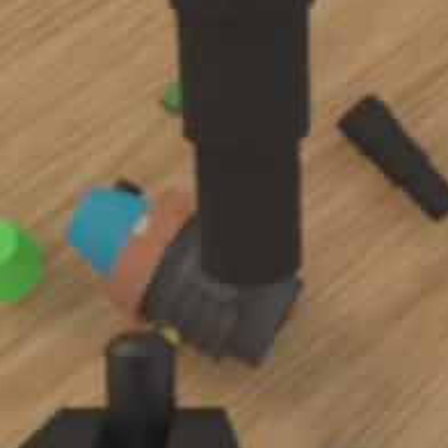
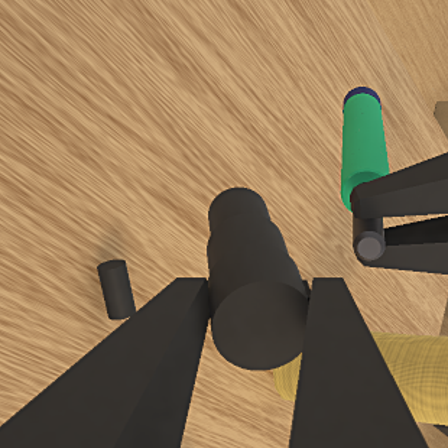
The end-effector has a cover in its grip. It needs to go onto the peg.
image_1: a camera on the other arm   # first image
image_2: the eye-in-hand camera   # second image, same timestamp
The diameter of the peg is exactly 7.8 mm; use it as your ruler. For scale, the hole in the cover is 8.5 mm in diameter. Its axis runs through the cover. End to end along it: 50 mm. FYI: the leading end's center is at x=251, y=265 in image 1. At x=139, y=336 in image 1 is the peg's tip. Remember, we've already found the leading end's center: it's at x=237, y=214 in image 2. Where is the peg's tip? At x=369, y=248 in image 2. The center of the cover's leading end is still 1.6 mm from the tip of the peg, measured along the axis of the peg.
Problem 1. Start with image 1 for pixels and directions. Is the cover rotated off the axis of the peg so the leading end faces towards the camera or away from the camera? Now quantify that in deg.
Away, 13°
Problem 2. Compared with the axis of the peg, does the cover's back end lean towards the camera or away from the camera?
Towards
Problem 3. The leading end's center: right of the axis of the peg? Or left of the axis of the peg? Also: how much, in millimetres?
Right, 13.5 mm
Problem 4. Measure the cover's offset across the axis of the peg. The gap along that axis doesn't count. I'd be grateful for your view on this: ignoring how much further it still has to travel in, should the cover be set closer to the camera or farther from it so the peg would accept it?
closer
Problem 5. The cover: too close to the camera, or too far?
Too far
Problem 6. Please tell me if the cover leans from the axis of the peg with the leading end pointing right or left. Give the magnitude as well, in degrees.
Right, 2°
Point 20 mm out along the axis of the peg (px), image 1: x=135, y=155
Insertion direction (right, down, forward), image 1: [0.00, 0.98, 0.21]
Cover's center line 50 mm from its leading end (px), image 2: x=263, y=325
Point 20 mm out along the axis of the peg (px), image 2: x=371, y=288
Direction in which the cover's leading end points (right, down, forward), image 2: [-0.20, -0.37, 0.91]
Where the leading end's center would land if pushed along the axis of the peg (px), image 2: x=238, y=211
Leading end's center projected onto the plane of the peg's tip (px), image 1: x=251, y=277
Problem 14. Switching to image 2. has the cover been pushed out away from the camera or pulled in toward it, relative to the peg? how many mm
pulled in toward the camera, 4.9 mm
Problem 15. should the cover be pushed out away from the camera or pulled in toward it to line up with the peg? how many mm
pushed out away from the camera, 4.9 mm
